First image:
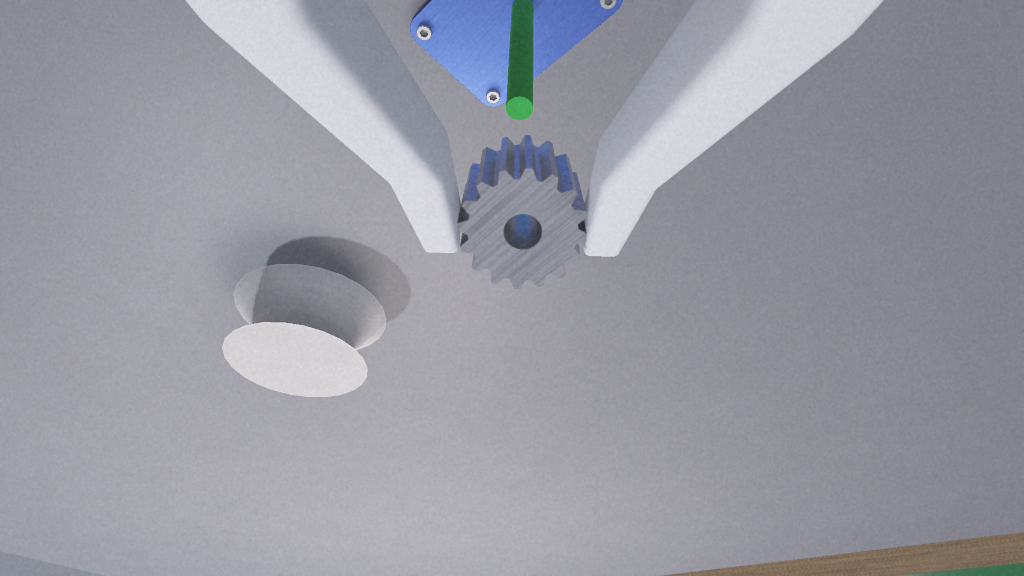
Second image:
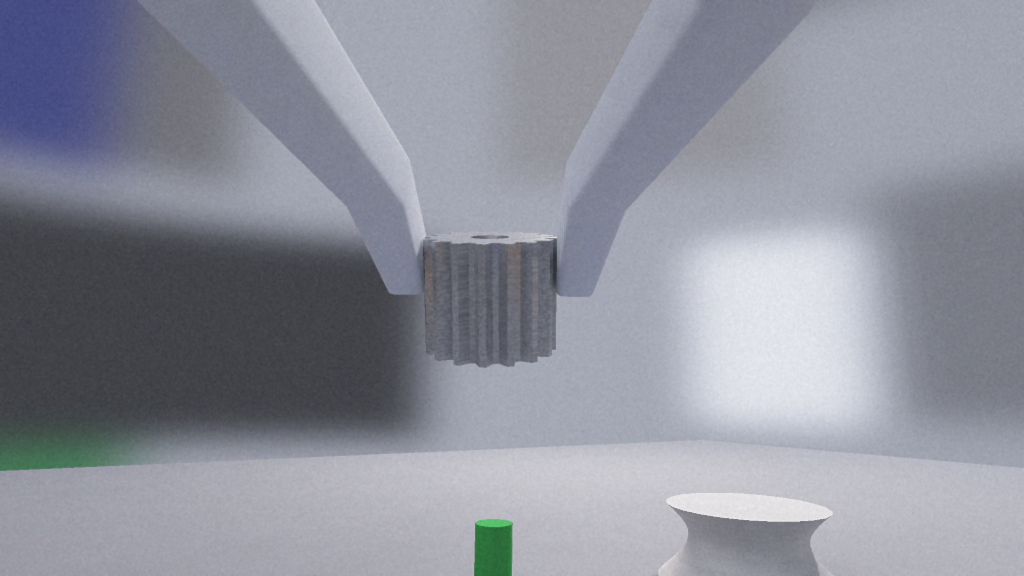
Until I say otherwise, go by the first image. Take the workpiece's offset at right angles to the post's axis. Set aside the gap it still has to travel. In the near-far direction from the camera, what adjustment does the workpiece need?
Move it farther from the camera.
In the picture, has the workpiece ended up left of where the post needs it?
No
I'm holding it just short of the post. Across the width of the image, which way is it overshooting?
To the right.
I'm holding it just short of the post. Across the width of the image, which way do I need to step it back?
To the left.
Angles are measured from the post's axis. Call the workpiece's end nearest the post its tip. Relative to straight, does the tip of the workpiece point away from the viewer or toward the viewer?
away
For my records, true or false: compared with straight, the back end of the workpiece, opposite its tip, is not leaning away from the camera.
True
